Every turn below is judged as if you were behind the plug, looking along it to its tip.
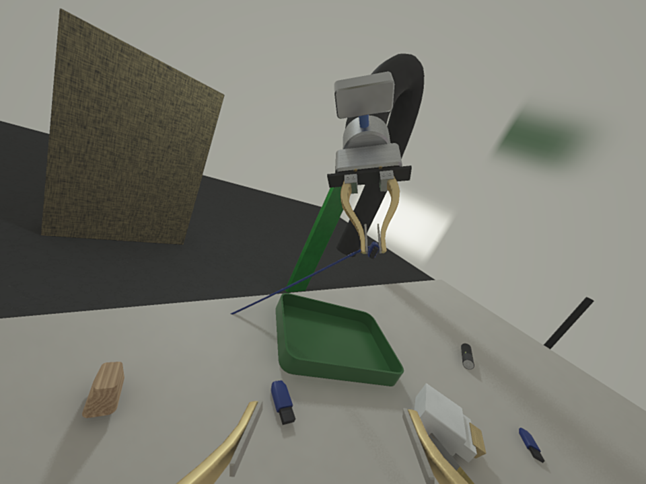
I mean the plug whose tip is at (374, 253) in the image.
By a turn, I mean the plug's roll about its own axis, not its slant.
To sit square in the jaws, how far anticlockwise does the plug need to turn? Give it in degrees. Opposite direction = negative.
-29.7
